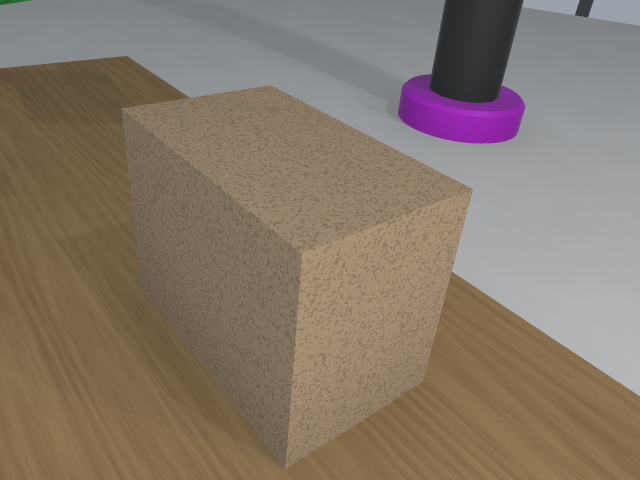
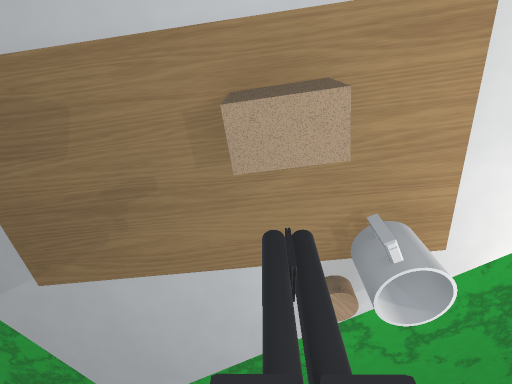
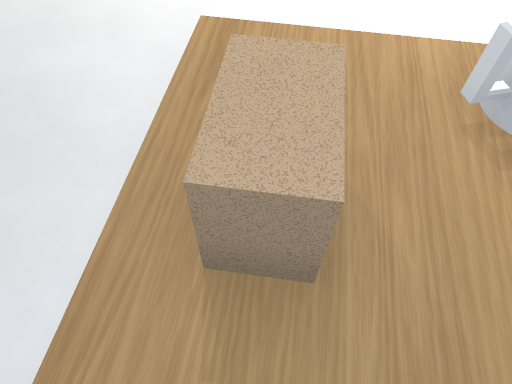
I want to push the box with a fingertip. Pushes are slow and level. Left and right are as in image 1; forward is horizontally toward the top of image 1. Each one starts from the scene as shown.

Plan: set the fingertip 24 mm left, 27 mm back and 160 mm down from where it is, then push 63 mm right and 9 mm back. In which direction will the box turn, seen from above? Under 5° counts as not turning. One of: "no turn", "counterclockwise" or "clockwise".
counterclockwise

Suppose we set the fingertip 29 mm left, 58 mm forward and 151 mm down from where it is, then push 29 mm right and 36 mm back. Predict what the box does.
It slides along with almost no turn.

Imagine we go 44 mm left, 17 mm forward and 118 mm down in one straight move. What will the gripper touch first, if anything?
Nothing
